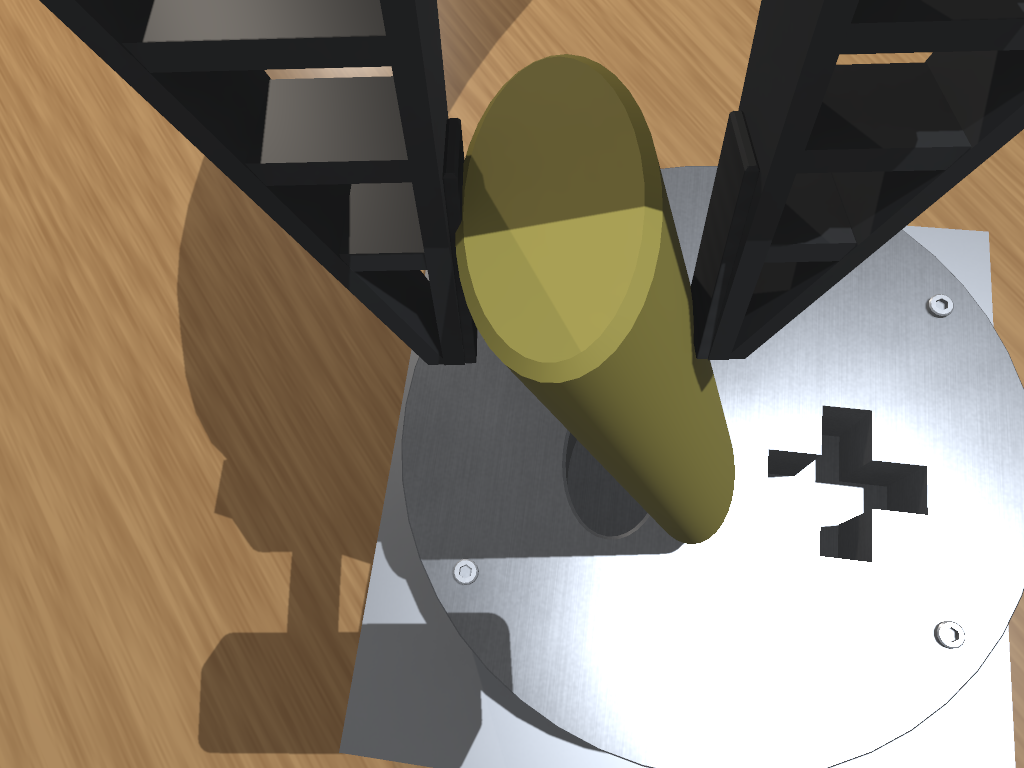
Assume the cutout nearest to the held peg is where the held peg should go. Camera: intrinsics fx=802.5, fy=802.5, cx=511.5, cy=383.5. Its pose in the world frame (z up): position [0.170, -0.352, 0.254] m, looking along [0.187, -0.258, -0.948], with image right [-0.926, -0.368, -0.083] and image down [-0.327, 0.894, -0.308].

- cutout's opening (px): (614, 455)
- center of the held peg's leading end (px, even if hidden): (687, 464)
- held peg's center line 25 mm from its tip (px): (670, 431)
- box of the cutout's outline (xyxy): [565, 380, 664, 535]
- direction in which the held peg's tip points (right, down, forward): [0.31, 0.31, 0.90]
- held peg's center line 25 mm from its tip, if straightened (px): (706, 431)
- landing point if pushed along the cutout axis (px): (679, 477)
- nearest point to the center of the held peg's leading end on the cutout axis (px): (617, 441)

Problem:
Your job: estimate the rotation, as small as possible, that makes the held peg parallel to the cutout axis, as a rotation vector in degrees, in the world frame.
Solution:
[4, -13, 0]

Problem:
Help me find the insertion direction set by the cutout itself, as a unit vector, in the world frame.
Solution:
[0.00, 0.00, -1.00]

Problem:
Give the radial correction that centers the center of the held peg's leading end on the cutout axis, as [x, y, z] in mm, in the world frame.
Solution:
[13.9, 0.3, 0.0]

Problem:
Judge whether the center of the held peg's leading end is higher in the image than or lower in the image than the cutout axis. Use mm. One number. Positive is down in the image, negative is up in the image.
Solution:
4.8

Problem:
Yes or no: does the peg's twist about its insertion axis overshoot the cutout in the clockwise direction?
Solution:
No

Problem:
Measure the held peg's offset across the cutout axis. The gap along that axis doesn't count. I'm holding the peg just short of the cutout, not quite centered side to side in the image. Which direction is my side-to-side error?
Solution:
Rightward.

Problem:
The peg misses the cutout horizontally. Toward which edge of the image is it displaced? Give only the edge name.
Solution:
right

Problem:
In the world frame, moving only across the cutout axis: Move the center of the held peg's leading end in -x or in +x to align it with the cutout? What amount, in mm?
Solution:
+x, 13.9 mm

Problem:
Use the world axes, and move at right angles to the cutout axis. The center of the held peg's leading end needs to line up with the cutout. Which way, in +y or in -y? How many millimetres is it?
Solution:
+y, 0.3 mm

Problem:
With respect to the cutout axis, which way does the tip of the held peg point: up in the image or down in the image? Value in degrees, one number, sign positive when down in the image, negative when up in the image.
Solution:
0.8
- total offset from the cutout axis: 13.9 mm
